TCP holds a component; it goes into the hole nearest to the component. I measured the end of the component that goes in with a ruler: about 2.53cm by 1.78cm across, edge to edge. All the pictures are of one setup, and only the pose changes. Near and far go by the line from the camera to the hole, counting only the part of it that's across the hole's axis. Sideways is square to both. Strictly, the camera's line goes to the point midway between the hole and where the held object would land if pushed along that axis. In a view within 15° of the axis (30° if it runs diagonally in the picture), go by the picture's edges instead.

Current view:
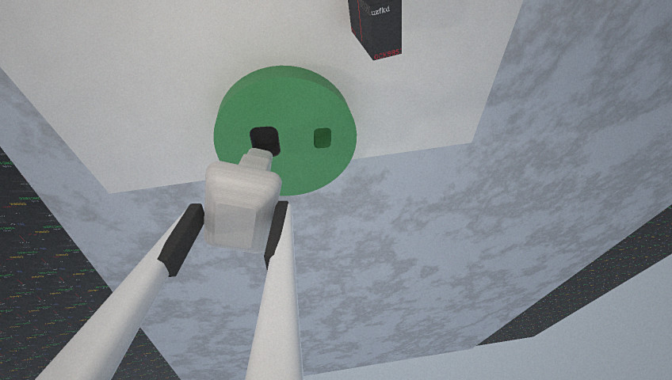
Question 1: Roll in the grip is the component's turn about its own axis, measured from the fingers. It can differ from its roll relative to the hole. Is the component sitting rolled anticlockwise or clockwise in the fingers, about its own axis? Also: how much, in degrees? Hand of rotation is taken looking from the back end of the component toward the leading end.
Clockwise, 16 degrees
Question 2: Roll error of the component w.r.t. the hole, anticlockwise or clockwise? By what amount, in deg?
Clockwise, 15 degrees
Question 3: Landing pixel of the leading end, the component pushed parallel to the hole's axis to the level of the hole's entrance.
(260, 142)

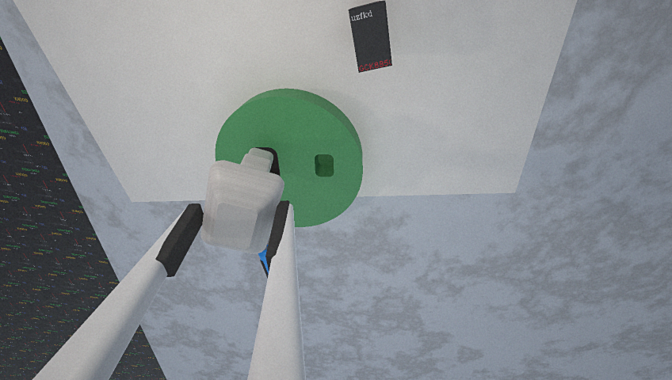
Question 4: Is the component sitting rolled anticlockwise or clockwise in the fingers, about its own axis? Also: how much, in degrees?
Clockwise, 20 degrees
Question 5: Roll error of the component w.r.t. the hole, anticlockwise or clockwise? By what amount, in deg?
Clockwise, 20 degrees
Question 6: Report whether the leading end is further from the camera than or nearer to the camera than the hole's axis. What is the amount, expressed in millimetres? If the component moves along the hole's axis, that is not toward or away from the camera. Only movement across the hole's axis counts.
Nearer, 5.0 mm
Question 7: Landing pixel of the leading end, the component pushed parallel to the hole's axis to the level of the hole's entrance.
(263, 157)

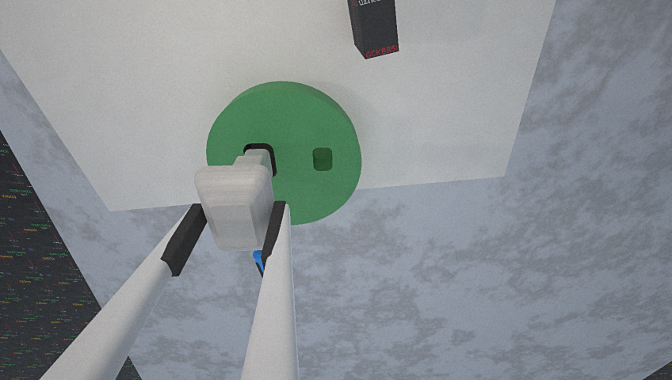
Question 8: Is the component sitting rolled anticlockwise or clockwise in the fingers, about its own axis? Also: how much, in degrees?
0 degrees
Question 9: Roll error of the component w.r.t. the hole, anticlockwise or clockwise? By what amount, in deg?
0 degrees
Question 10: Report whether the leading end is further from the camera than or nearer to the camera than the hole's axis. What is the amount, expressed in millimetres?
0.0 mm
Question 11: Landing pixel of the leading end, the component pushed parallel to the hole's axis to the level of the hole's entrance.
(260, 161)

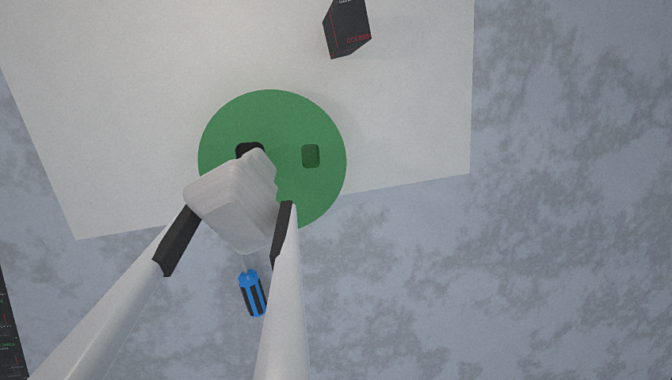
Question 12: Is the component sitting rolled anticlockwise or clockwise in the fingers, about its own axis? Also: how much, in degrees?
Anticlockwise, 28 degrees
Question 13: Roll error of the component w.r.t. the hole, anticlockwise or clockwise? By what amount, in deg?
Anticlockwise, 28 degrees
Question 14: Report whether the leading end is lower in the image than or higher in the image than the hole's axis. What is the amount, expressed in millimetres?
Higher, 0.6 mm
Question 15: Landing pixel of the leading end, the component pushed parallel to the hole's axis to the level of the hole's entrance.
(261, 160)
